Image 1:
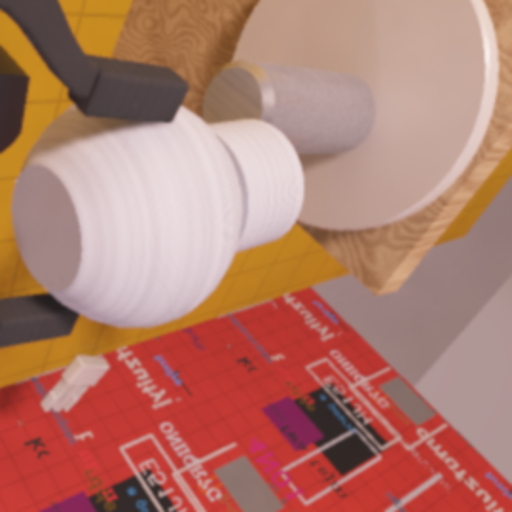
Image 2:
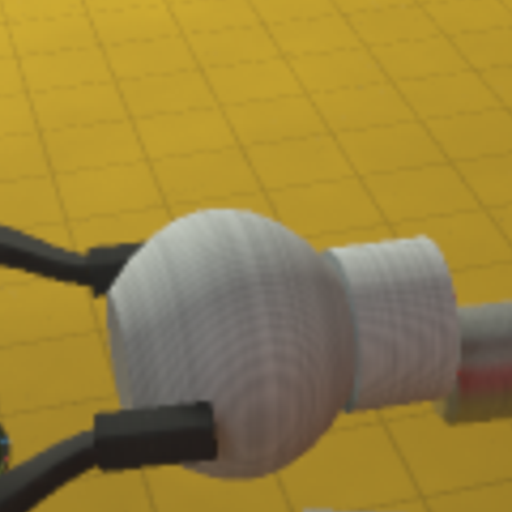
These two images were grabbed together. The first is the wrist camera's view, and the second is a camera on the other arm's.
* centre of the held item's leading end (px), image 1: (252, 181)
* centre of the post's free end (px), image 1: (231, 107)
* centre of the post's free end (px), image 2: (435, 368)
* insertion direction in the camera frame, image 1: [0.77, -0.08, 0.64]
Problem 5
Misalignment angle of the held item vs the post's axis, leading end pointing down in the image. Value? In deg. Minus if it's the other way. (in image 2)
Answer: -1
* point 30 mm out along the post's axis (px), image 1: (146, 101)
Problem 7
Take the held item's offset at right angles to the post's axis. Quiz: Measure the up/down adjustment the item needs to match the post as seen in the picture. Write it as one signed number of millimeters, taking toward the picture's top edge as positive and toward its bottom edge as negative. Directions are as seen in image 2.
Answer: -9.9 mm
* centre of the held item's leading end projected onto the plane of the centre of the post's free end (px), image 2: (450, 317)
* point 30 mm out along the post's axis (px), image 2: (293, 385)
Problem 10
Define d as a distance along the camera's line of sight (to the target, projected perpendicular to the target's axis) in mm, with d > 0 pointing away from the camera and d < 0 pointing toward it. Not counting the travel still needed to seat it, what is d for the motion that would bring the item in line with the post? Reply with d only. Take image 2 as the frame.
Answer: 19.2
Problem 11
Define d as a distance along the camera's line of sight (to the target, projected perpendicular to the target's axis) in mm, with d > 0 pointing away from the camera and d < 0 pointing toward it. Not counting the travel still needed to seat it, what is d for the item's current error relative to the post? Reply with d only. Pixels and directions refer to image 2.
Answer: -19.2
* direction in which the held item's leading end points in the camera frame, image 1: [0.78, -0.19, 0.60]
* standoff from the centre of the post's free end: 3.6 mm
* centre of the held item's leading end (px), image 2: (432, 319)
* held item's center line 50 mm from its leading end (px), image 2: (179, 353)
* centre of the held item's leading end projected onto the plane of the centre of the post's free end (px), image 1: (261, 181)
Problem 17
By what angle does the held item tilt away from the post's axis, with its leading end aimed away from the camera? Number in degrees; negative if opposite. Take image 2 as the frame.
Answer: 7
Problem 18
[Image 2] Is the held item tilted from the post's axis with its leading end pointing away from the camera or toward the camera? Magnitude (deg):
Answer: away, 7 degrees
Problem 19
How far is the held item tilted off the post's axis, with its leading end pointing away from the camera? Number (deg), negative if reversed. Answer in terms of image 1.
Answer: -1
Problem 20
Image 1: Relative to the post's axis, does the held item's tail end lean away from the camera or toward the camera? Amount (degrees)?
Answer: away, 1 degree
